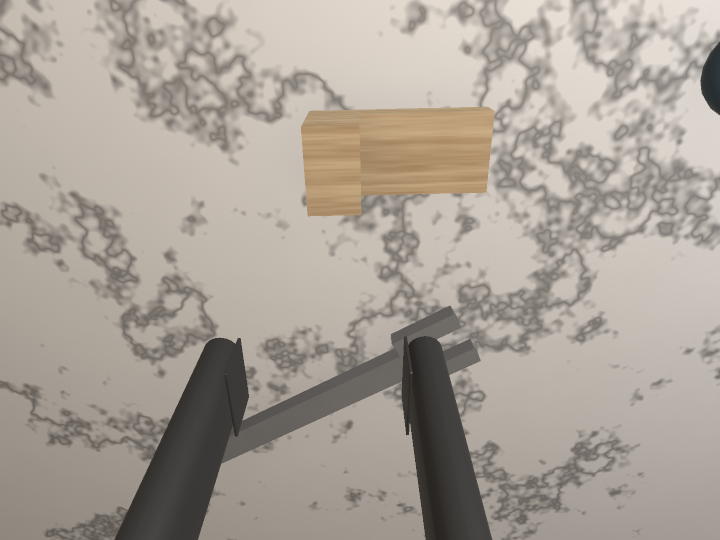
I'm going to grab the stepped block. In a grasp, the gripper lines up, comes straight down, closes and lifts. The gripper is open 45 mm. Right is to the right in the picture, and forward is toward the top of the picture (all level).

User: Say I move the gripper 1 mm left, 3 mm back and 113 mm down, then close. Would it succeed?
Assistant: No
